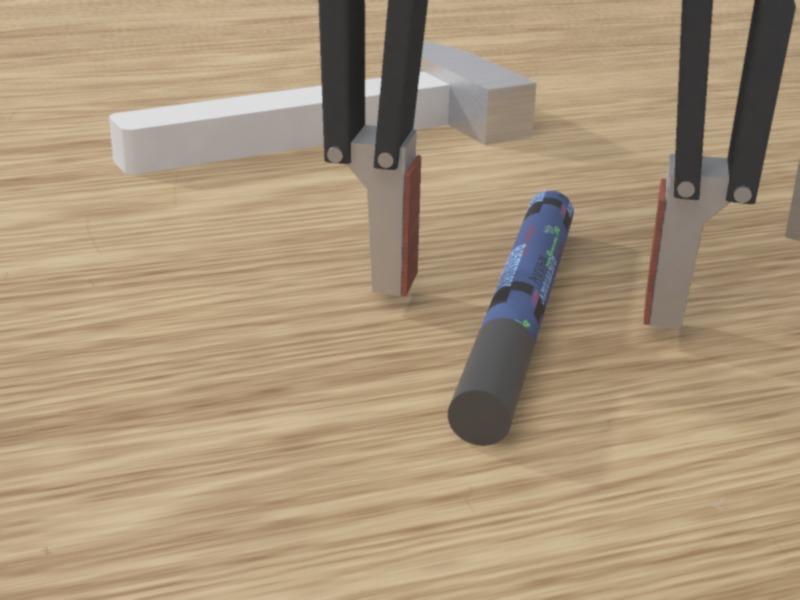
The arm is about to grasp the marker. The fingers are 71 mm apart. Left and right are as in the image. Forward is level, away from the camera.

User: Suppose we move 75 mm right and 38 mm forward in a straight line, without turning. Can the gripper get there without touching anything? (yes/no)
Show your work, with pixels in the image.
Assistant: Path of the gripper's tip: [526, 298] to [737, 251]
Height above the table: 6 mm to 6 mm
After 36 mm, a finger hits the marker at [506, 268].
Answer: no
